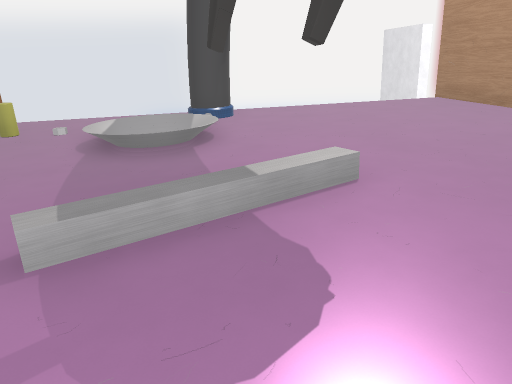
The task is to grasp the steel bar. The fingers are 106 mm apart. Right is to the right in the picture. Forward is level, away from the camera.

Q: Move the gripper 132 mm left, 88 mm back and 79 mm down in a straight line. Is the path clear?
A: Yes.
